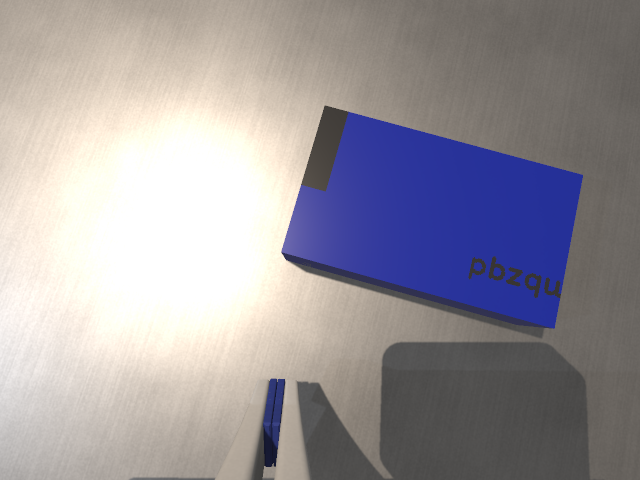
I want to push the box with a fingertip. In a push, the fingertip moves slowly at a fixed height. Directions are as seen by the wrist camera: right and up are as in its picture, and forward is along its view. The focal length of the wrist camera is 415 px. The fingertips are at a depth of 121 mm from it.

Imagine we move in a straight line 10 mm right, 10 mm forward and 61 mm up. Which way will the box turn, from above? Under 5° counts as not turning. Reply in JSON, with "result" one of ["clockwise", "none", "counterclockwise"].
{"result": "clockwise"}
